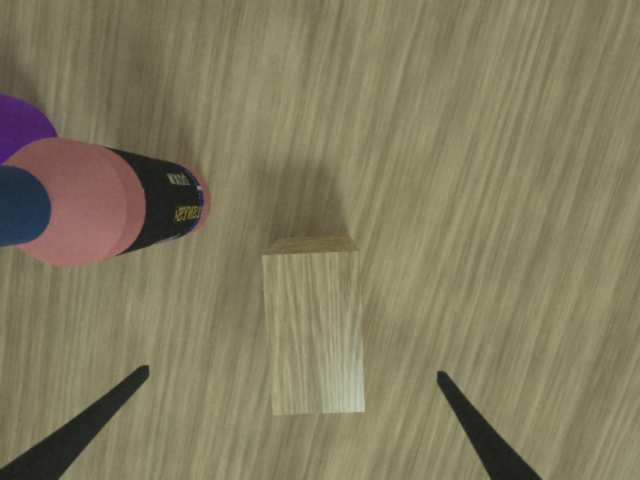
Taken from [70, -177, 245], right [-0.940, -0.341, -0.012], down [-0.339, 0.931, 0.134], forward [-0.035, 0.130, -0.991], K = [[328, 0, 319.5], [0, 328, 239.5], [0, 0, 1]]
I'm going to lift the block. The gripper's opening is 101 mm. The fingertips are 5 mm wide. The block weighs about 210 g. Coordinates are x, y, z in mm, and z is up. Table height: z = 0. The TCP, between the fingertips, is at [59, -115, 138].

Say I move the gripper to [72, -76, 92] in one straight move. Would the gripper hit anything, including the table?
No

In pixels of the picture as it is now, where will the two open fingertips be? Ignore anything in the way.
[151, 382] and [351, 387]
